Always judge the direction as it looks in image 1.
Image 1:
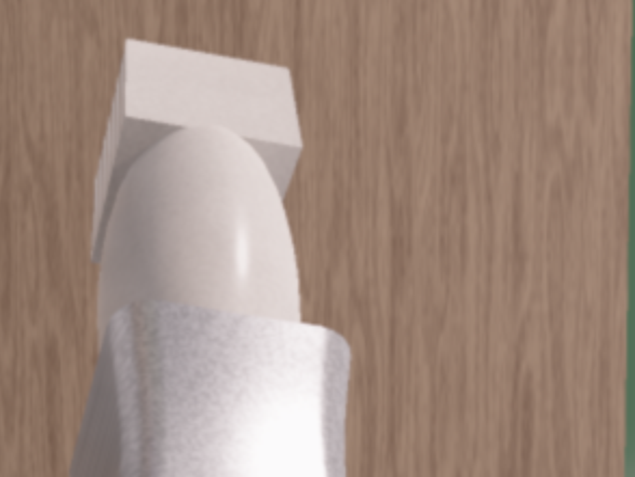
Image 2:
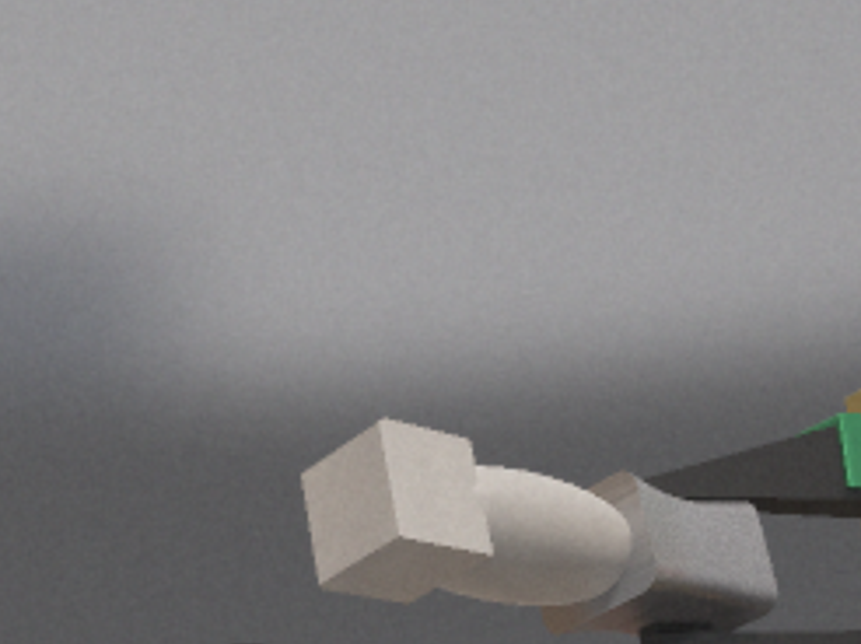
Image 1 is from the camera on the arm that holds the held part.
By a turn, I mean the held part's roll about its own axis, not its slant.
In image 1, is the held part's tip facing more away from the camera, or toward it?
Away

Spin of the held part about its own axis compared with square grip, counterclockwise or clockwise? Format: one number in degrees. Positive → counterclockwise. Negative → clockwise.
-10.3

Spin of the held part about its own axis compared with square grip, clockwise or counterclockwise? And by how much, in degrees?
10.3° clockwise
